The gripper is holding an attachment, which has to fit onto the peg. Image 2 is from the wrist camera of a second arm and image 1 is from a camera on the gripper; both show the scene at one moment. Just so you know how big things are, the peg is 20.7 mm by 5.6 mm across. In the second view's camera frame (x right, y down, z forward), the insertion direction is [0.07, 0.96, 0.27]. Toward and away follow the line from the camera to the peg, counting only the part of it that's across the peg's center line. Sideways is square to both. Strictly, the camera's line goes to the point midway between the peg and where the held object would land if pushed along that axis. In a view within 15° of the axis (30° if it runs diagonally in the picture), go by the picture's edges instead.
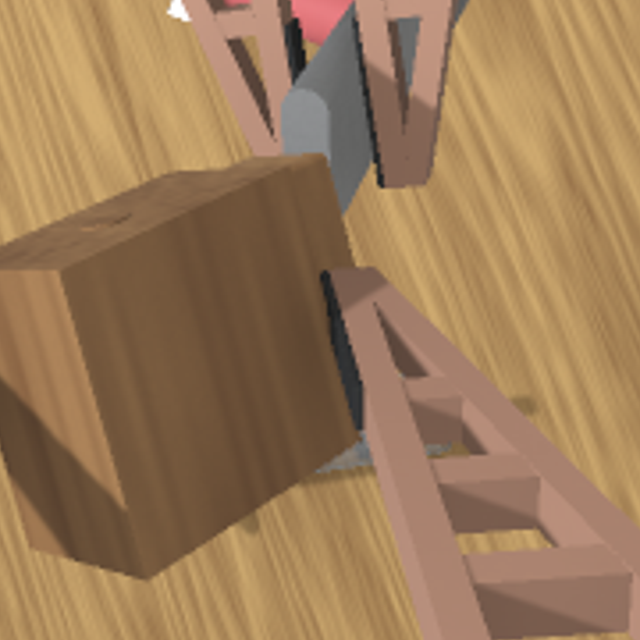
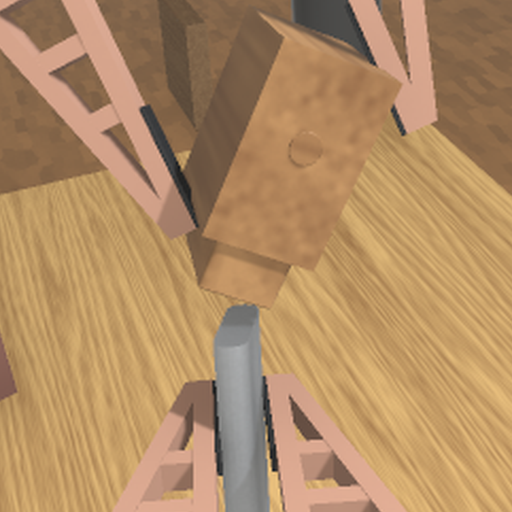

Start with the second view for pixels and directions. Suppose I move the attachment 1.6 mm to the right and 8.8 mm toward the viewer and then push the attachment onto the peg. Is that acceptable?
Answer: No. Tilt the attachment's rear end 25° to the left and 6° away from the viewer, pivoting on its leading end. Roll it 18° clockwise, as seen from its rear end. Then make that move, and guide it straight on.
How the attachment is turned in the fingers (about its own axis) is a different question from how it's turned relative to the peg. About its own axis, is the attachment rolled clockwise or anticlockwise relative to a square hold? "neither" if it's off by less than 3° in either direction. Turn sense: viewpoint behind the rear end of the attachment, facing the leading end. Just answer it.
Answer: Anticlockwise
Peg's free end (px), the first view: (306,172)
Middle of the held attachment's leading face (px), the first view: (316,272)
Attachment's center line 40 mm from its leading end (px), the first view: (45,417)
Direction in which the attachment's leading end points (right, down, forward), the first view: [0.75, -0.28, 0.59]
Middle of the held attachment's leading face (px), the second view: (223,263)
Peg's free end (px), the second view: (236,324)
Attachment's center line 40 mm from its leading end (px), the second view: (318,42)
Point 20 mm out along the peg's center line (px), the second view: (229,206)
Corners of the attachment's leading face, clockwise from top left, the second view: (181,222), (244,242), (272,311), (197,288)
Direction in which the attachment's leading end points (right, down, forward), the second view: [-0.36, 0.86, 0.36]
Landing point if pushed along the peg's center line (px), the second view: (226,308)
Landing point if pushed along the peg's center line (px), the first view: (333,239)
